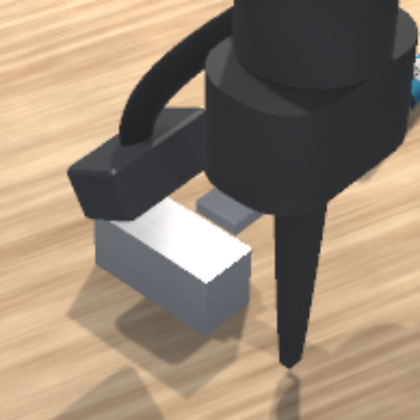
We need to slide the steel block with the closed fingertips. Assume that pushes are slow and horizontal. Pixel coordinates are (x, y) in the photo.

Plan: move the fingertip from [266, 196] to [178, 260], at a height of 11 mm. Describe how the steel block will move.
It slides along with almost no turn.
